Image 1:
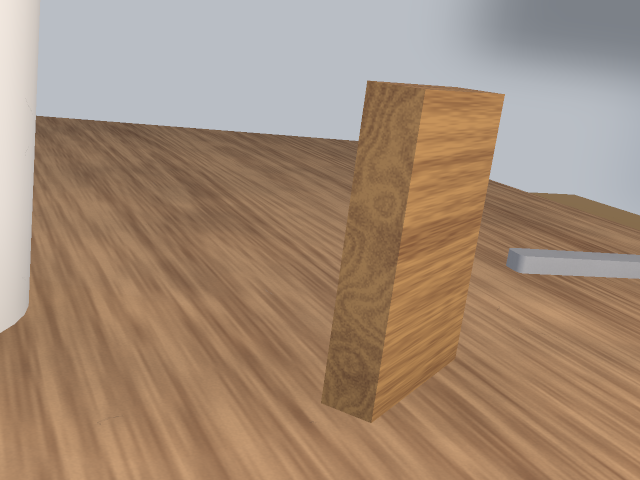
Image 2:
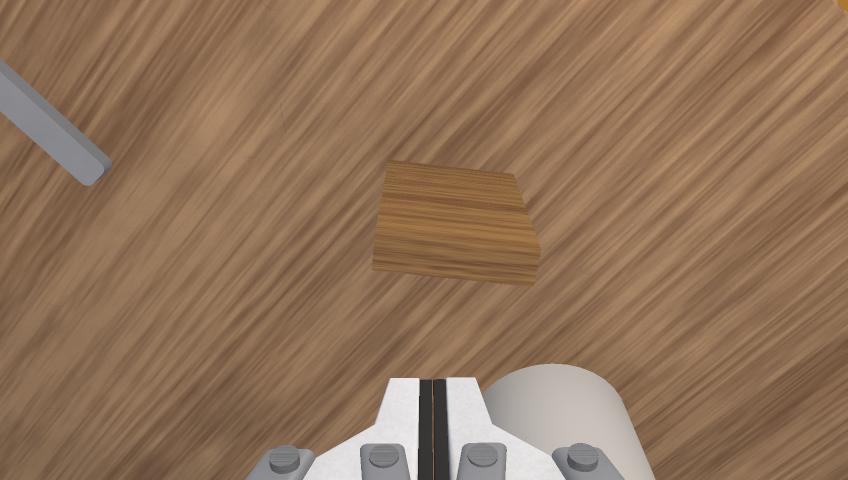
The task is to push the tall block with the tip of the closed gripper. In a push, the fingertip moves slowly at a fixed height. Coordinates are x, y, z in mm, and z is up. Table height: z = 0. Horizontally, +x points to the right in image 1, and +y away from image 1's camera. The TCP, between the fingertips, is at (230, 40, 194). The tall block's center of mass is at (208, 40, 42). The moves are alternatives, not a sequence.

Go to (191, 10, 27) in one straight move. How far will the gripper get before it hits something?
About 116 mm

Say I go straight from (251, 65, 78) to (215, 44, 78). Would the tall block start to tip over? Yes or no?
Yes

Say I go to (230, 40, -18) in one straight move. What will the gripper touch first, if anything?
The tall block
